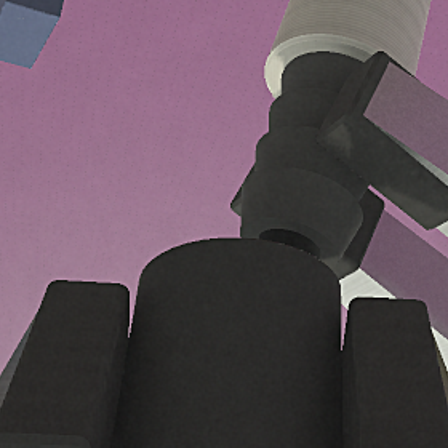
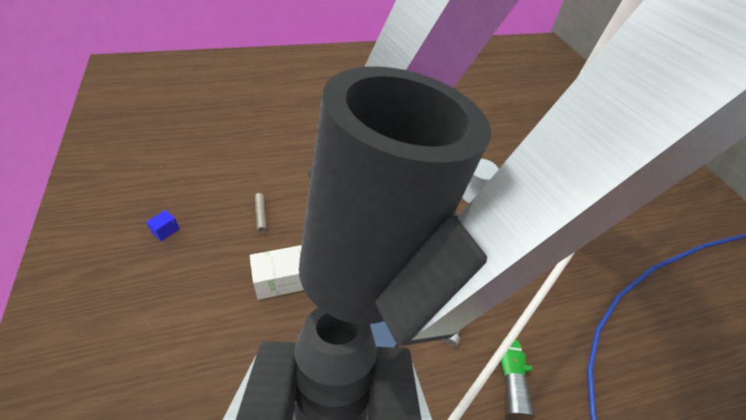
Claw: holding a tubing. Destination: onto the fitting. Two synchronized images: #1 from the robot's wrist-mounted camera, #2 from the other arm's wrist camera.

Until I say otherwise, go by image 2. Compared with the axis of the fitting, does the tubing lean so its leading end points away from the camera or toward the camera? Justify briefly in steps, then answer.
If it were straight, the tubing would be seen about 49° from end-on
It's seen about 39° from end-on
Its rear end leans 49 - 39 = 10° toward the camera, so its leading end points away from the camera
Answer: Away

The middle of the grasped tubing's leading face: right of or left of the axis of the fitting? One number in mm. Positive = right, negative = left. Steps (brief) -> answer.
Leading end at (358, 271), fitting at (337, 327)
Gap along the axis ≈ 8.7 mm
Pushed straight on, it lands at (354, 306)
Its miss has a component of 15.6 px right
Scale that way ≈ 5.44 px/mm
Offset = 15.6 / 5.44 = 2.9 mm
Answer: 2.9

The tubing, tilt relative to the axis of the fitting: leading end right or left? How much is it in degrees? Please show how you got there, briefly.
Leading end at (358, 271)
30 mm back along its center line: (401, 130)
If it were straight, that would be at (375, 107)
The difference has a component of 26.5 px right
At about 7.47 px/mm, that's 26.5 / 7.47 = 3.5 mm
Its rear end leans asin(3.5 / 30) = 7° that way, so its leading end points left
Answer: Left, 7°

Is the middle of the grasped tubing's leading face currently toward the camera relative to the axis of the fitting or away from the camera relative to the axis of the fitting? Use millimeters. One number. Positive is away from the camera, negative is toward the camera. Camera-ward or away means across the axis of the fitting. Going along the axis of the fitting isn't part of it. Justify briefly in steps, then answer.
Image 2: leading end at (358, 271), fitting at (337, 327)
Image 1: leading end at (240, 287), fitting at (289, 247)
Let g be the gap along the axis, d the offset away from image 2's camera, and s the offset to the right in image 2
s ≈ 2.9 mm
In image 2 it looks 9.7 mm out along the axis: 0.66 g + 0.75 d - 0.02 s = 9.7
In image 1 it looks 5.4 mm out along the axis: 0.88 g - 0.2 d - 0.43 s = 5.4
Solving: g = 8.8 mm, d = 5.3 mm
Answer: 5.3
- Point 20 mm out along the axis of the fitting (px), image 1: (237, 421)
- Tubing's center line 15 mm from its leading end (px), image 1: (229, 439)
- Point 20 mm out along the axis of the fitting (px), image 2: (344, 236)
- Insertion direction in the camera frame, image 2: [-0.10, 0.84, 0.53]
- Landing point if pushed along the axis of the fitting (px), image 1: (263, 217)
